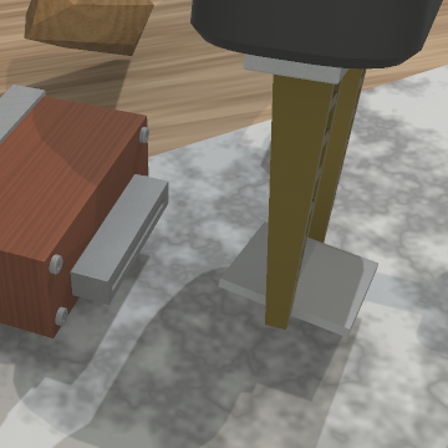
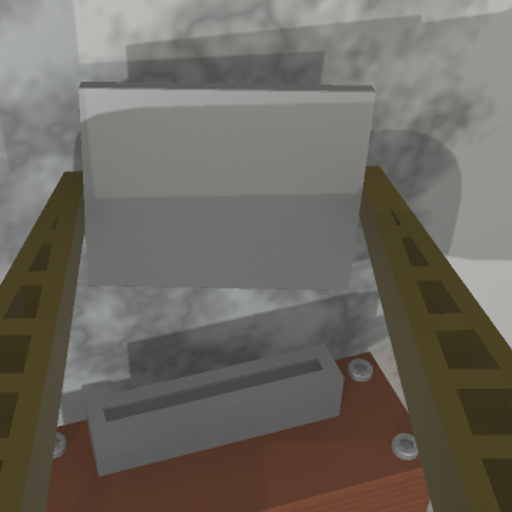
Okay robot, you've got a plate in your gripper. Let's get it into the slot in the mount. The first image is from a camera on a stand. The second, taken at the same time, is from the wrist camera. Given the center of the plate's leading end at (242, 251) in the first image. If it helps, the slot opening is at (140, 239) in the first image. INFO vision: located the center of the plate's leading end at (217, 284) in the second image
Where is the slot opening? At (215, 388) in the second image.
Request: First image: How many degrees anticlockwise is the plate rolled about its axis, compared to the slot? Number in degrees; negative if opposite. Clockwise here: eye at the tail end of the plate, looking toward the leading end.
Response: -16

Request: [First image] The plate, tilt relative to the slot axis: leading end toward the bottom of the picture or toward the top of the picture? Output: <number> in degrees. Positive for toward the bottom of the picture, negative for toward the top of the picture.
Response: -7

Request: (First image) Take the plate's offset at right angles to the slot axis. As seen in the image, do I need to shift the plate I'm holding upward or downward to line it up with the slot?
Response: downward

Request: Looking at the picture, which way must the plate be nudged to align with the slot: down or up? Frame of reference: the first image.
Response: Down

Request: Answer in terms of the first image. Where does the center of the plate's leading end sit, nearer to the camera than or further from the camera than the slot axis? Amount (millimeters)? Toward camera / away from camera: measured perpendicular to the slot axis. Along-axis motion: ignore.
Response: Nearer, 2.5 mm

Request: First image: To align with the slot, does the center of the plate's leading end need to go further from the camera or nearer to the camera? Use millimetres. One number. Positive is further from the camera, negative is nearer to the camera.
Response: 2.5
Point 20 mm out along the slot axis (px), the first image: (193, 252)
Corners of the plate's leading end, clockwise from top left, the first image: (264, 221), (262, 228), (217, 286), (219, 278)
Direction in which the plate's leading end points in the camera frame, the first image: [-0.88, -0.32, 0.35]
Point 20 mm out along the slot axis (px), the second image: (215, 327)
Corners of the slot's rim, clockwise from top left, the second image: (103, 408), (317, 357), (323, 369), (106, 422)
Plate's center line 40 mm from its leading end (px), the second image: (225, 98)
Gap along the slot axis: 37.4 mm
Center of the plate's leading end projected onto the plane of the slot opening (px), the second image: (217, 406)
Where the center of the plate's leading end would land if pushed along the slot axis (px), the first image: (141, 227)

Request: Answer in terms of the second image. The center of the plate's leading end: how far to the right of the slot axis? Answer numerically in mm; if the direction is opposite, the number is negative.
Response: 0.6

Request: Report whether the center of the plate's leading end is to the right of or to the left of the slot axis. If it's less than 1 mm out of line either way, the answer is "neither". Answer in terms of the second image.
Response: neither
